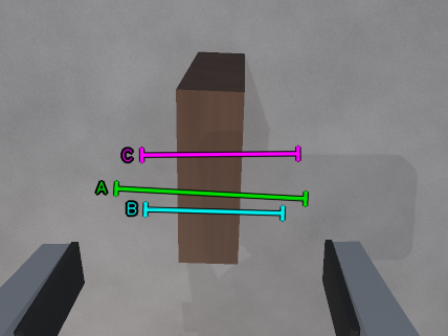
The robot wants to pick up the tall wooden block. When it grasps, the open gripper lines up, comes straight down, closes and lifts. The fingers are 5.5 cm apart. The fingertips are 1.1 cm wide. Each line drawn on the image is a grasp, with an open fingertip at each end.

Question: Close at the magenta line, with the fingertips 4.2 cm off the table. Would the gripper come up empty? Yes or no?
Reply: No
